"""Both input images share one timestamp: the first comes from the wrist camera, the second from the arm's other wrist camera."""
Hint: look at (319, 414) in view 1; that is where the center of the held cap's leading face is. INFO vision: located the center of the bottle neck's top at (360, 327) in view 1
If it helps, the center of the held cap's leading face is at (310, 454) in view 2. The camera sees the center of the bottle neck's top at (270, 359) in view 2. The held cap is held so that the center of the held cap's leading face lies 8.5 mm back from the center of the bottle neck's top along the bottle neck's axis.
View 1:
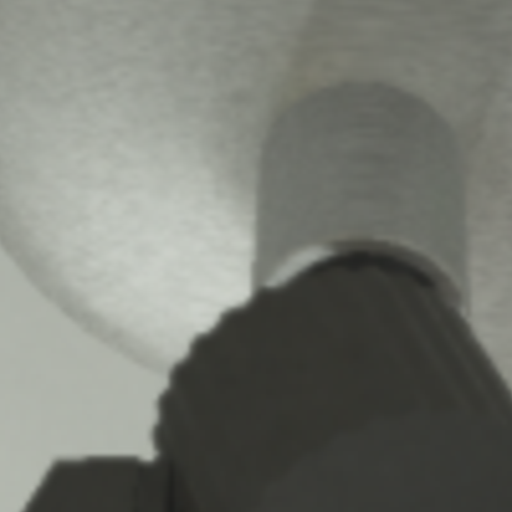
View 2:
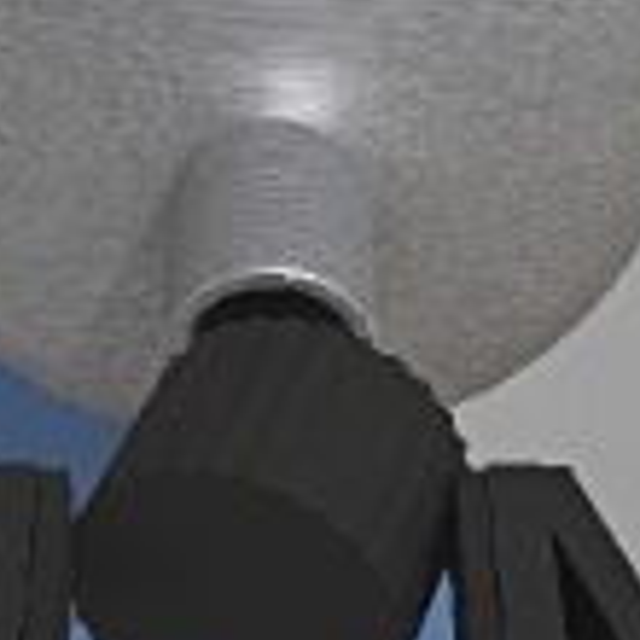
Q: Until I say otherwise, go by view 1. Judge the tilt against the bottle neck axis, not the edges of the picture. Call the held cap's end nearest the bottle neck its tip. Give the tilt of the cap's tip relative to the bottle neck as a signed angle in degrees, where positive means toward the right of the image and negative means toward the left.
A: -19°
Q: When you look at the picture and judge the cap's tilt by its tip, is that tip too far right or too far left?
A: The tip is too far left.
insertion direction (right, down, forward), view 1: [0.00, -0.59, 0.81]
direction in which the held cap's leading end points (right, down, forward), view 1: [-0.32, -0.54, 0.78]
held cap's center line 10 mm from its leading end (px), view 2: (252, 570)
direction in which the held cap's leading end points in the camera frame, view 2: [0.32, -0.58, 0.75]
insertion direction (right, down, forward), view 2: [0.00, -0.59, 0.81]
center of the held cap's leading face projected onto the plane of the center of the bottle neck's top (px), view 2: (308, 363)
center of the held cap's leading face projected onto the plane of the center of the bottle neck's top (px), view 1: (321, 322)
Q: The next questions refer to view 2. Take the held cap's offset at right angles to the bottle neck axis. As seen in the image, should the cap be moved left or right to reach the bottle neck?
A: Left
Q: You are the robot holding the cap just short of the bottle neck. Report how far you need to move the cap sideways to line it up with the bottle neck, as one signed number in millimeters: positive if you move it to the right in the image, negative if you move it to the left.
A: -2 mm
